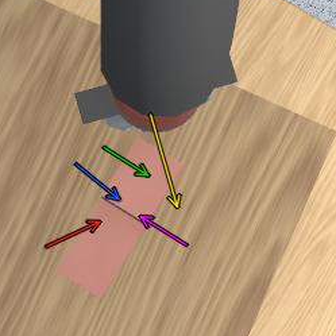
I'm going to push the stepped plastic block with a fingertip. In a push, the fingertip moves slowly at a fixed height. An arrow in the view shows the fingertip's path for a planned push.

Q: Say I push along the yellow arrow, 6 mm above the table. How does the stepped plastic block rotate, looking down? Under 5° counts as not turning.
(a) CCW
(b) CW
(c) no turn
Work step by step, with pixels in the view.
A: The push goes from (150, 114) to (177, 206).
In the view, it goes mostly down.
The center of mass is at (126, 207).
The push's line passes right of the center of mass.
Pushing down, right of the center of mass, turns it clockwise.
Answer: b
